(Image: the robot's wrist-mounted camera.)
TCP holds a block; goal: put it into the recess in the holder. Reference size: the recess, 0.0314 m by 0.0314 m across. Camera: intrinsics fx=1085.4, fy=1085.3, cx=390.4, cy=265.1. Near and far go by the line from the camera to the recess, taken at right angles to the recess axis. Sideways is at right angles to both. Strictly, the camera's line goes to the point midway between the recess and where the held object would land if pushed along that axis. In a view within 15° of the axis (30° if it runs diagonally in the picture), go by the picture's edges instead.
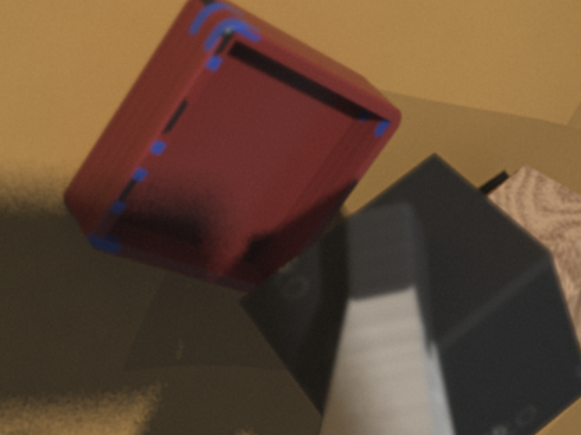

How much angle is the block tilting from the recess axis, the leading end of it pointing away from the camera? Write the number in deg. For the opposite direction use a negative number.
1

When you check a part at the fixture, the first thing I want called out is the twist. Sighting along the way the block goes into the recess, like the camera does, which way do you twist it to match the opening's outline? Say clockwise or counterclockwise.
counterclockwise

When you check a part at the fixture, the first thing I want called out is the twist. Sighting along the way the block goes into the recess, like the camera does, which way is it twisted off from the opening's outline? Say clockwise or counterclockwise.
clockwise

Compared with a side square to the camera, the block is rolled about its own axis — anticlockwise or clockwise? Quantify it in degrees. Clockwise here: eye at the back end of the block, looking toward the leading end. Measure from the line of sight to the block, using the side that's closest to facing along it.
Clockwise, 9 deg

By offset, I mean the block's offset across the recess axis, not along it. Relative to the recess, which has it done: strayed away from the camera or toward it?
away

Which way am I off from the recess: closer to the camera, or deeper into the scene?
Deeper into the scene.

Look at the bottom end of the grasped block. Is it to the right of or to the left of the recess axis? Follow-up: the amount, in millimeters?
Right, 2.0 mm

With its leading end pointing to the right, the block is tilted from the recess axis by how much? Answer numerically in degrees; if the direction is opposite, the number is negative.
-2

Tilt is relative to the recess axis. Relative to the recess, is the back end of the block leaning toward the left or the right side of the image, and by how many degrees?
Toward the right side, 2 degrees
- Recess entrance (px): (256, 177)
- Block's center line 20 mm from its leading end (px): (465, 389)
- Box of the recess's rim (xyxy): [103, 39, 392, 289]
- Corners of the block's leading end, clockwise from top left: (243, 296), (427, 157), (479, 285), (323, 408)
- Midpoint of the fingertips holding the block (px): (427, 311)
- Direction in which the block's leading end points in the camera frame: [-0.55, -0.56, 0.62]
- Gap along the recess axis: 24.2 mm
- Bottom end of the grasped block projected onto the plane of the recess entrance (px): (282, 186)
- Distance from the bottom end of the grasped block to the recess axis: 5.1 mm
